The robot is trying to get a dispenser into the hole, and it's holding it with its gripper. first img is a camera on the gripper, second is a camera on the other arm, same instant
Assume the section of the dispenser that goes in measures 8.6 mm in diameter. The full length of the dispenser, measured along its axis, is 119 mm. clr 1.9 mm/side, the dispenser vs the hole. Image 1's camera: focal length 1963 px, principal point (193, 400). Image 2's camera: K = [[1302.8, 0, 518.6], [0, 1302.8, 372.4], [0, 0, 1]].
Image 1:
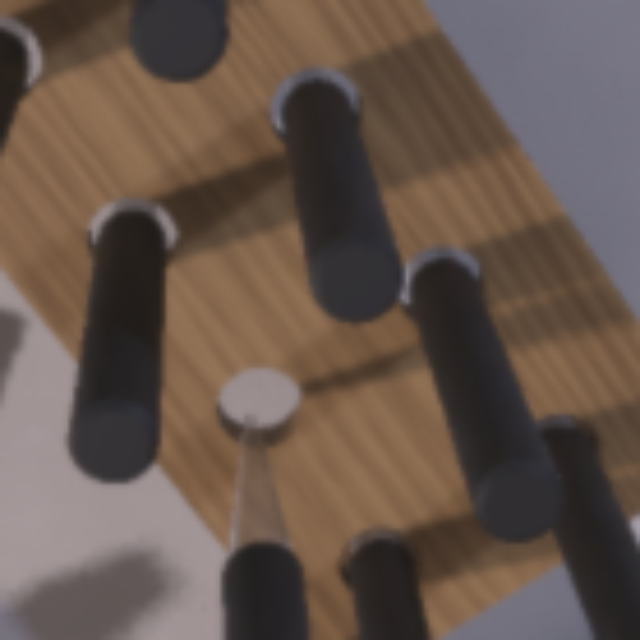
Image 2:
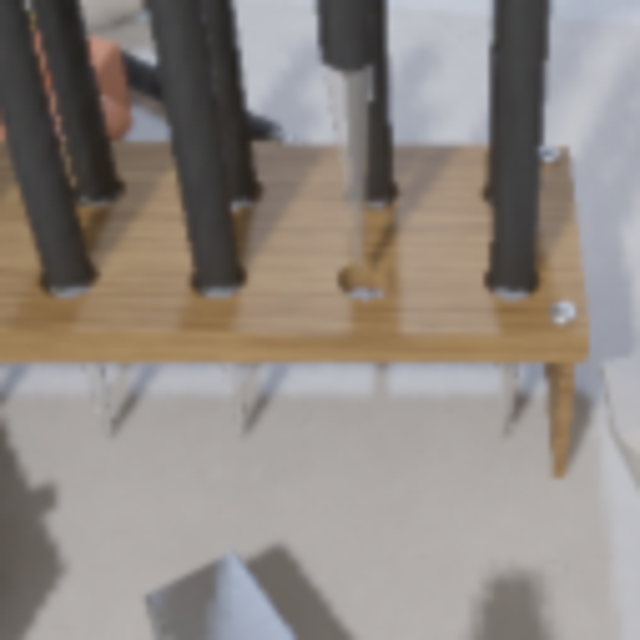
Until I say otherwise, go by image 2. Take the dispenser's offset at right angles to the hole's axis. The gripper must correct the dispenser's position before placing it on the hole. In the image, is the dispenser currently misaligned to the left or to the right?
To the left
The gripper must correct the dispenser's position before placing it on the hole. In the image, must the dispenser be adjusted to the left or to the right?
To the right
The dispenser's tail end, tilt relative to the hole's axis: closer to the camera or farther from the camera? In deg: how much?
0°
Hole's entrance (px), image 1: (260, 408)
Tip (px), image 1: (251, 419)
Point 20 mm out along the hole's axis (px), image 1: (265, 465)
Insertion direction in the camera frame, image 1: [0.00, -0.38, 0.93]
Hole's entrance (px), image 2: (366, 279)
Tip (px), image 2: (359, 264)
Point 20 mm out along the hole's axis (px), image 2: (361, 202)
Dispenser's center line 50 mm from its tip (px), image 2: (346, 50)
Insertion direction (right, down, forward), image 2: [-0.04, 0.72, 0.69]
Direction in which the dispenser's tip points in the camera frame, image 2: [-0.04, 0.72, 0.69]
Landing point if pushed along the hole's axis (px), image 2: (360, 282)
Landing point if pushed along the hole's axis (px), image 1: (250, 406)
